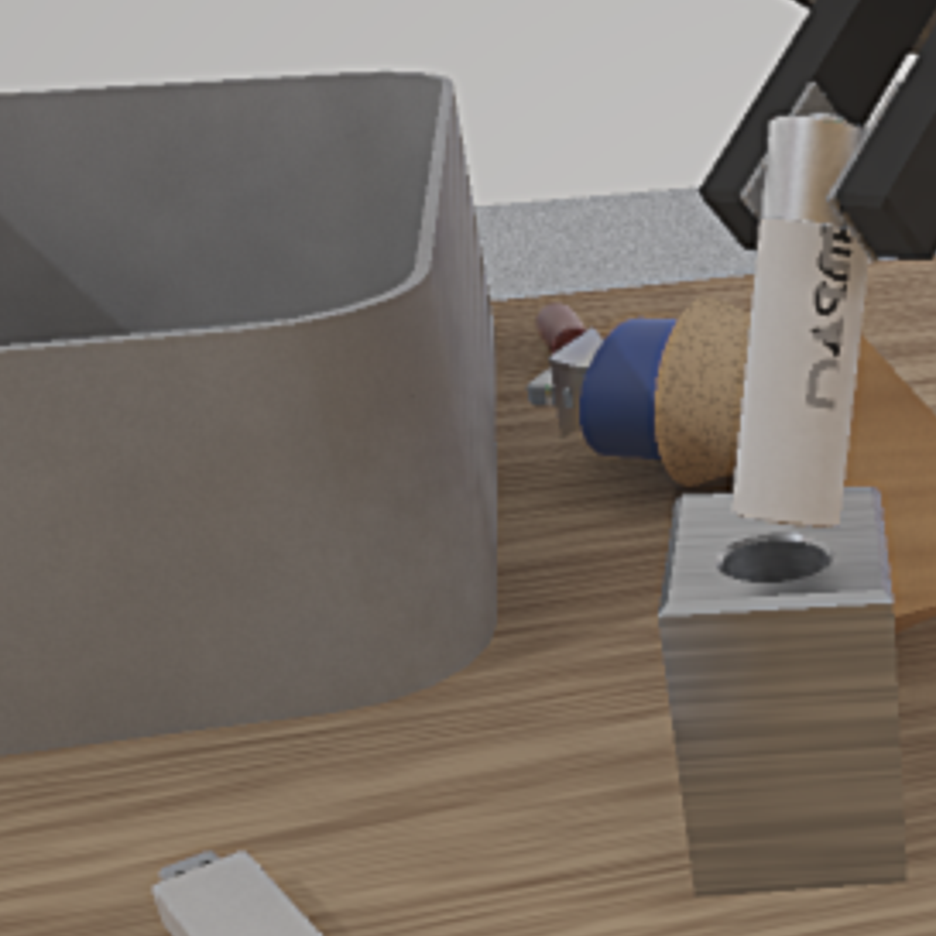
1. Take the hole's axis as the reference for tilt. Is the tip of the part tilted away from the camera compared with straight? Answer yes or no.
no
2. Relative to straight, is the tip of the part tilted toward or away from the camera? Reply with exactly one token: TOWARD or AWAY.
TOWARD
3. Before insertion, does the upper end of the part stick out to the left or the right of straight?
right
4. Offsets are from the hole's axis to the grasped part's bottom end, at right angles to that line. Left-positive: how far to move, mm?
1.9 mm
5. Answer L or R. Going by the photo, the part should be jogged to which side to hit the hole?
L
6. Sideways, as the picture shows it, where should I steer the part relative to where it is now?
Further left
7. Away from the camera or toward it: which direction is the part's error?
Toward the camera.
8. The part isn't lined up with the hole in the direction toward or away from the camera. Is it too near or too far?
Too near
